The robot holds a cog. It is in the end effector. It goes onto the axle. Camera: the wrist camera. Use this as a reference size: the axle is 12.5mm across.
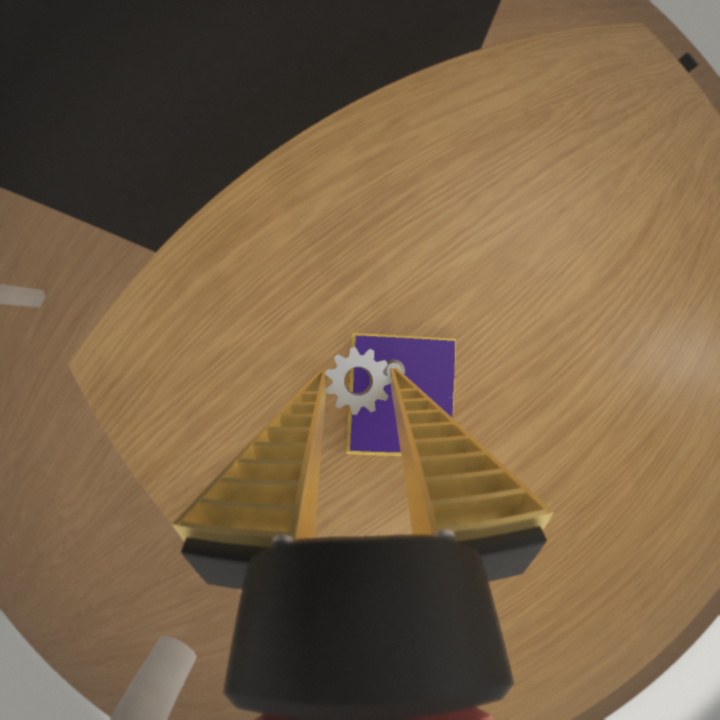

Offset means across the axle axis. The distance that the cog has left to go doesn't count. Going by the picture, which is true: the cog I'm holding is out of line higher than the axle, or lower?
lower
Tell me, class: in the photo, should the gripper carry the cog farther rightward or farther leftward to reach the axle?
It should carry it farther rightward.
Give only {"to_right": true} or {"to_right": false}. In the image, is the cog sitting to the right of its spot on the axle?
{"to_right": false}
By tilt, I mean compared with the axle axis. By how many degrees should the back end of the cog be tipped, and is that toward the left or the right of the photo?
3°, toward the left.
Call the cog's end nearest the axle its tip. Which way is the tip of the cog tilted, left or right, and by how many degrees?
Left, 3 degrees
